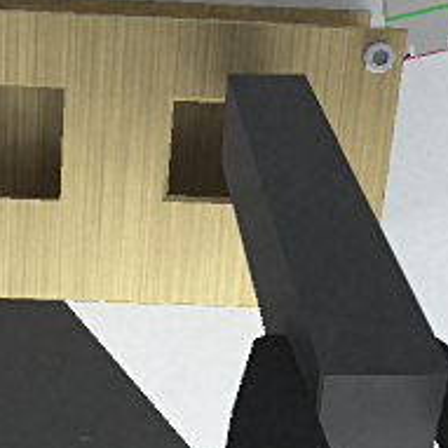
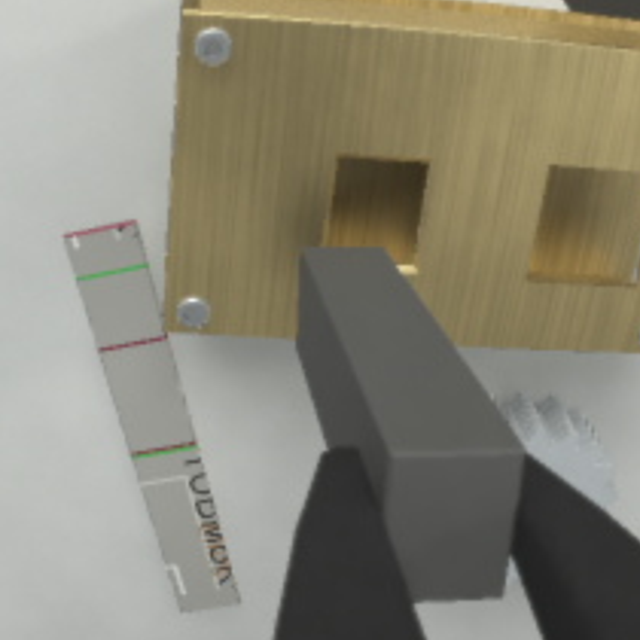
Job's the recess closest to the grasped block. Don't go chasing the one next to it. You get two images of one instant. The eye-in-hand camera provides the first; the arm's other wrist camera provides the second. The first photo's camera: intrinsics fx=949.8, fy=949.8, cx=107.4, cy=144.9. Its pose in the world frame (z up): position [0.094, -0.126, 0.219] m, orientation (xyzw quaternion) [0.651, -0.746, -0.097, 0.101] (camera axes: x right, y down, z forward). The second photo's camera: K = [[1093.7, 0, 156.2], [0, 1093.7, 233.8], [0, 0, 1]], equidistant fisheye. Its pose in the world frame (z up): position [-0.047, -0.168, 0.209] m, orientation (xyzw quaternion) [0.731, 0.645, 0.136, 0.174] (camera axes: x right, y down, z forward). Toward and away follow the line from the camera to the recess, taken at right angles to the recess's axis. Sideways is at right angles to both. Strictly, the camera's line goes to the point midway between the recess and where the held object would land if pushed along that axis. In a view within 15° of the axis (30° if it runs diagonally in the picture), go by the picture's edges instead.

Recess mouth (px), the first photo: [211, 151]
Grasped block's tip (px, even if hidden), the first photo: [261, 116]
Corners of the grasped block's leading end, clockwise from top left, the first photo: [229, 75], [301, 75], [292, 156], [223, 156]
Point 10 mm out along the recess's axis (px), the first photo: [217, 166]
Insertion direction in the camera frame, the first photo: [-0.03, -0.28, 0.96]
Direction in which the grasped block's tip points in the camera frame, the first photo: [-0.02, -0.47, 0.89]
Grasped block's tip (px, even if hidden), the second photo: [338, 297]
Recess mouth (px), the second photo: [377, 214]
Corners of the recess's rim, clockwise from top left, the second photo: [338, 158], [431, 164], [413, 267], [325, 263]
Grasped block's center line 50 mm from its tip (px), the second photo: [393, 411]
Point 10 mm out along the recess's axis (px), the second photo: [386, 239]
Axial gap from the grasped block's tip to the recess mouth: 12 mm
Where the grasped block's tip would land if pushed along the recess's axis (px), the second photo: [330, 265]
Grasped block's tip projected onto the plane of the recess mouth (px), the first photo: [250, 102]

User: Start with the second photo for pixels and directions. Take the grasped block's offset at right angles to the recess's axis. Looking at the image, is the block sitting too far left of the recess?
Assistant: Yes

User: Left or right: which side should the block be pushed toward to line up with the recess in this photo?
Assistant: right

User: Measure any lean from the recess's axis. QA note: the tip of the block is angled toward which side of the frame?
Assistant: Left

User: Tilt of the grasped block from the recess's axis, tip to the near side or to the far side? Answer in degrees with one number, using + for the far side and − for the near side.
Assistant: +11

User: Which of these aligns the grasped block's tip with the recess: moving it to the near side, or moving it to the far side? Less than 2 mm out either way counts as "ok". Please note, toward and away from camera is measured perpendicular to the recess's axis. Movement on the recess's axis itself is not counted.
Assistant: Near side

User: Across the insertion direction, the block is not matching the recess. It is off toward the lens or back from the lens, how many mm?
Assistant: Back from the lens, 7 mm.

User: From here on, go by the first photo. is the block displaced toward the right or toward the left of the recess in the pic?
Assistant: toward the right

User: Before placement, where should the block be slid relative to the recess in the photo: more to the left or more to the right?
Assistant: It should be slid more to the left.
